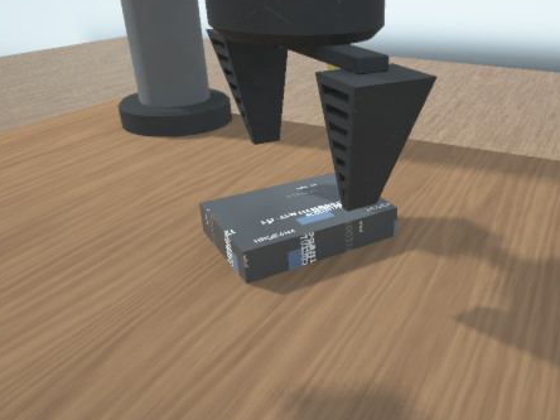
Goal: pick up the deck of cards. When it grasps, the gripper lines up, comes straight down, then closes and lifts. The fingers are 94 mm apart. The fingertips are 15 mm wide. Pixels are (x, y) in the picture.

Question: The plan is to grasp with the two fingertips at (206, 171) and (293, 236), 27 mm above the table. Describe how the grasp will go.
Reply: The fingers miss it, and close on air.
